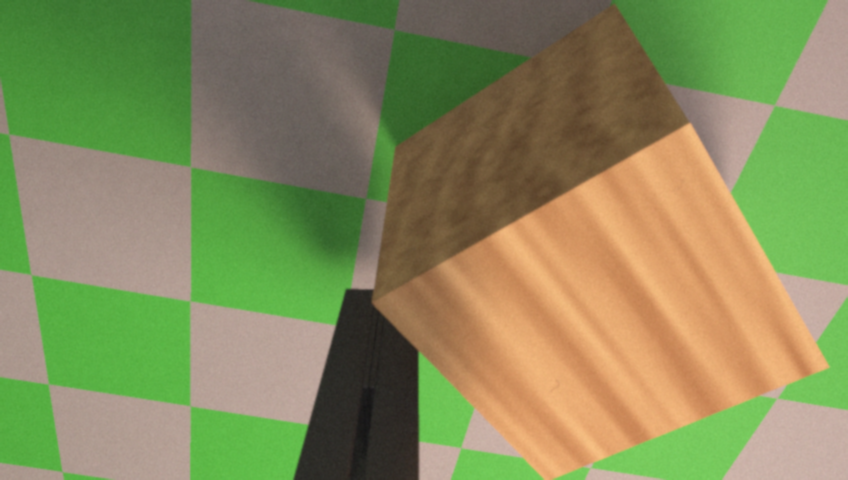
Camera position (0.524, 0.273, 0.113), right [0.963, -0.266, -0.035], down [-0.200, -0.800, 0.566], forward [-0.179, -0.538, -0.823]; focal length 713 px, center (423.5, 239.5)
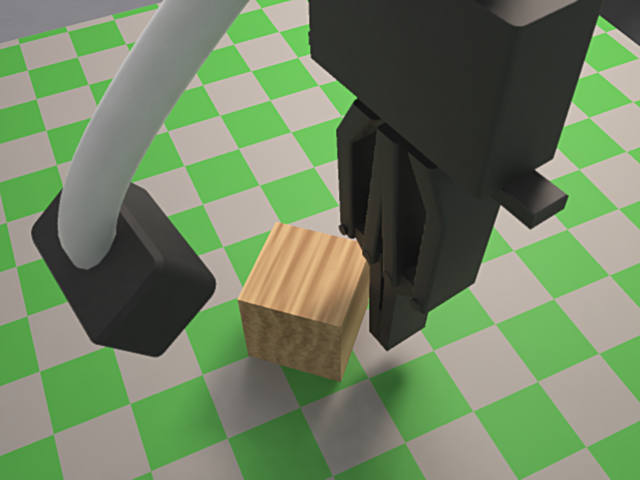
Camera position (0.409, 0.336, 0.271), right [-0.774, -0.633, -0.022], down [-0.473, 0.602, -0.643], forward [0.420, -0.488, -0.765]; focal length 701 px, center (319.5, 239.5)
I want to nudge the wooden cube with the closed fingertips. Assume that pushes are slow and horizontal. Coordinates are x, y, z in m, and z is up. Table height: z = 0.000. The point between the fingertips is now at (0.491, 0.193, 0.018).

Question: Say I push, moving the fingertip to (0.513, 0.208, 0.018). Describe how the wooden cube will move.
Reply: It slides, and turns clockwise by about 25° (seen from above).

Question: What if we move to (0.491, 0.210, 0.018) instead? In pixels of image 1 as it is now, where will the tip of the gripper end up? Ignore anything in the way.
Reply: (352, 260)

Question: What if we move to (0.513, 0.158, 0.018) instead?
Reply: (543, 440)

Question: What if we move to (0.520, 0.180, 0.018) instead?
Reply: (555, 356)

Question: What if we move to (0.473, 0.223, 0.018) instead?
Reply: (223, 219)

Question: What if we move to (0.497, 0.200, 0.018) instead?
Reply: (407, 299)

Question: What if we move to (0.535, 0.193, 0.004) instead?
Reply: (616, 243)
